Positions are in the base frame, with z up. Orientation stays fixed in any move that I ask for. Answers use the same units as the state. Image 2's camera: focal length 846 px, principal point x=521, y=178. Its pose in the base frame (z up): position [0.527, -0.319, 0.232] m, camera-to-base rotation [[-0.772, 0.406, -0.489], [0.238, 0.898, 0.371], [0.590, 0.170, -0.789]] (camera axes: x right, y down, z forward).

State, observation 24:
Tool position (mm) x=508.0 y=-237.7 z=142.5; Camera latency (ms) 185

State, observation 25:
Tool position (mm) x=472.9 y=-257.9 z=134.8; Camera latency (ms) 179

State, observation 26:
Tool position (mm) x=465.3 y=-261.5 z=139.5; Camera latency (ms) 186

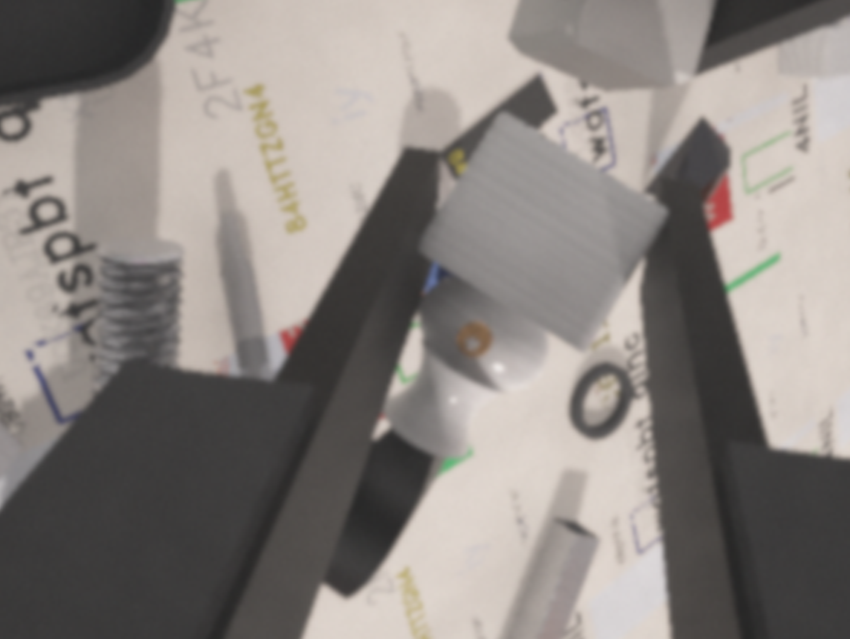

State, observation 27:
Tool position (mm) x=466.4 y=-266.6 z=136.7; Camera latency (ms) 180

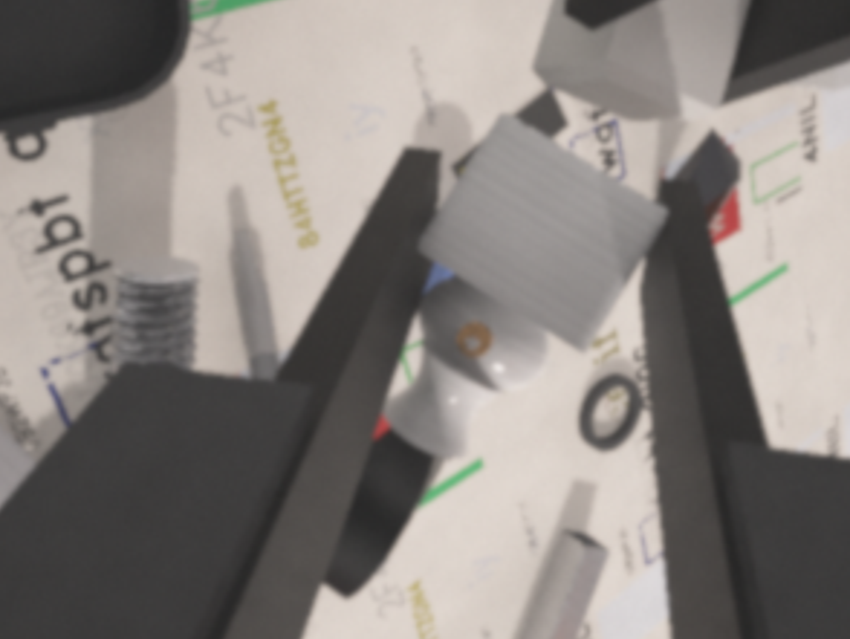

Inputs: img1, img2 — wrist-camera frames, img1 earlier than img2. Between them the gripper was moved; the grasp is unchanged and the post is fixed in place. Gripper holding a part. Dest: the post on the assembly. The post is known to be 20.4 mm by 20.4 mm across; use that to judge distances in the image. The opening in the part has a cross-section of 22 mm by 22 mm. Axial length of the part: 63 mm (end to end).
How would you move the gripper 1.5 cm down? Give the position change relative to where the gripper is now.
x=0.0 y=0.0 z=-15.0

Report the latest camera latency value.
180 ms

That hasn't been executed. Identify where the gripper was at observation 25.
x=472.9 y=-257.9 z=134.8
